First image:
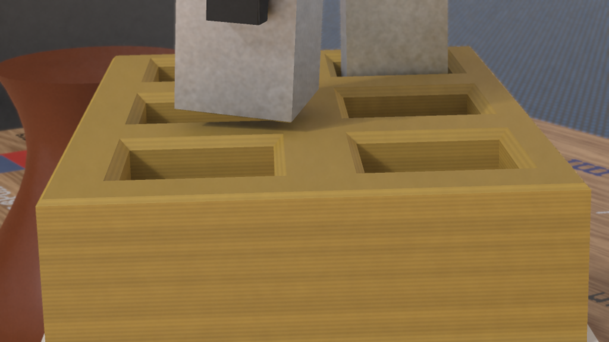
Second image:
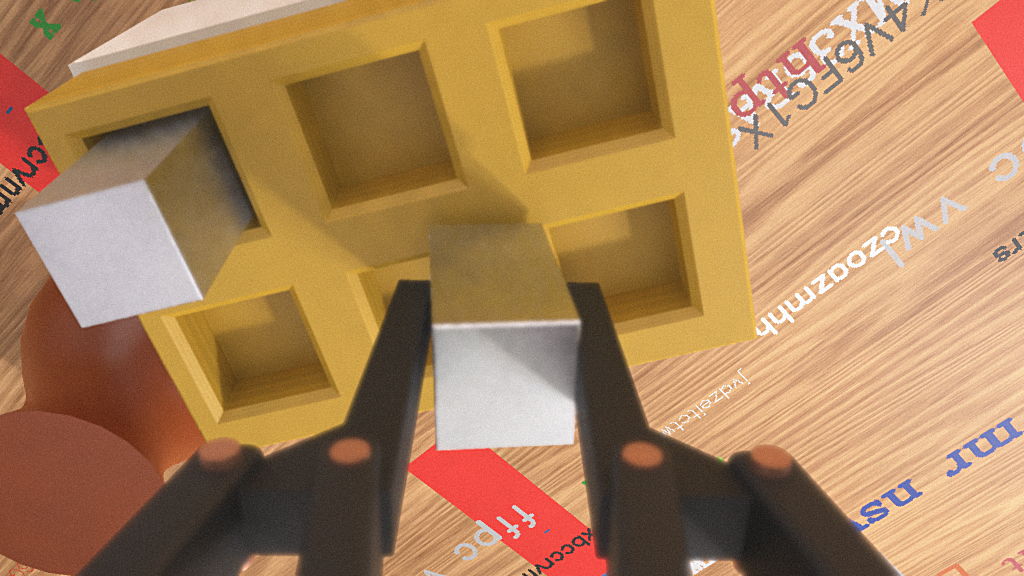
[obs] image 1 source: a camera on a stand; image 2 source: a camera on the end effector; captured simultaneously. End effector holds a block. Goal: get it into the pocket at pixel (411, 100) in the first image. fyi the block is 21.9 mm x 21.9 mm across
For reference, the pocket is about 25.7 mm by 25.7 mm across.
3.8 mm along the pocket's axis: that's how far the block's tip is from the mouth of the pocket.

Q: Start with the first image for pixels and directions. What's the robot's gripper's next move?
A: Swing the block's back end 3.8 deg left and 5.2 deg farther from the camera, pivoting on its tip. Turn it 15.2 deg counterclockwise, as seen from its back end. Move the block 31.3 mm right and 14.9 mm farther from the camera. Then guide it straight in.

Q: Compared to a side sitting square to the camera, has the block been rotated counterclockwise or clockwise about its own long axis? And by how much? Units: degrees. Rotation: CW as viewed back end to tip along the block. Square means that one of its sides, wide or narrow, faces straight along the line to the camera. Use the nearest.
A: clockwise, 14.9 deg
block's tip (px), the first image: (248, 99)
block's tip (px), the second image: (485, 275)
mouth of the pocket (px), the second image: (372, 136)
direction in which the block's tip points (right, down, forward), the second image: [-0.10, -0.41, 0.91]
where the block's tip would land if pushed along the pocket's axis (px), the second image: (485, 266)
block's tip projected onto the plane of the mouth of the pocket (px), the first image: (249, 119)

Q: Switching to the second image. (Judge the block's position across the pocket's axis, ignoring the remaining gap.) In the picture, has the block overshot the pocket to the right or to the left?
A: It has overshot to the right.

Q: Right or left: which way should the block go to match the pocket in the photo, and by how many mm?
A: Left, 25.3 mm
